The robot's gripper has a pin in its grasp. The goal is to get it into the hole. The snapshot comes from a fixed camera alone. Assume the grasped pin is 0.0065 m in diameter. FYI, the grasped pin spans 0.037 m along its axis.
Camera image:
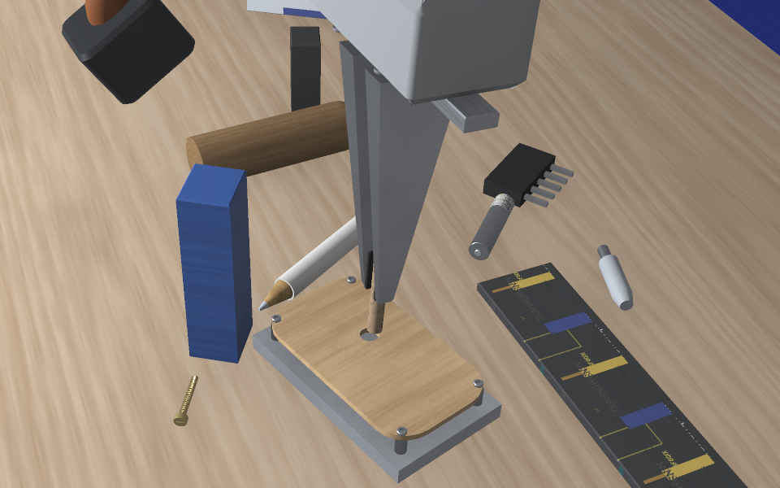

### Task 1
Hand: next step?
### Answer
Tilt the pin's top 2° left and 4° towards the camera, pivoting on its tip. Shift the pin 2.2 mm left and 0.8 mm towards the camera. Then push it straight in.
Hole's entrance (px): [369, 334]
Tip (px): [374, 329]
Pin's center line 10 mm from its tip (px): [376, 310]
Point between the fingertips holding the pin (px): [377, 292]
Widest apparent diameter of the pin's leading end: 15 px
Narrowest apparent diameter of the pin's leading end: 10 px
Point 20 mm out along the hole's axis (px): [370, 299]
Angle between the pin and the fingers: 0°
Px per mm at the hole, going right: 2.3
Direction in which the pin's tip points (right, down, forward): [-0.09, 0.81, 0.58]
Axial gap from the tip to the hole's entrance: 2.5 mm
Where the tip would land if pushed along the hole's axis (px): [374, 333]
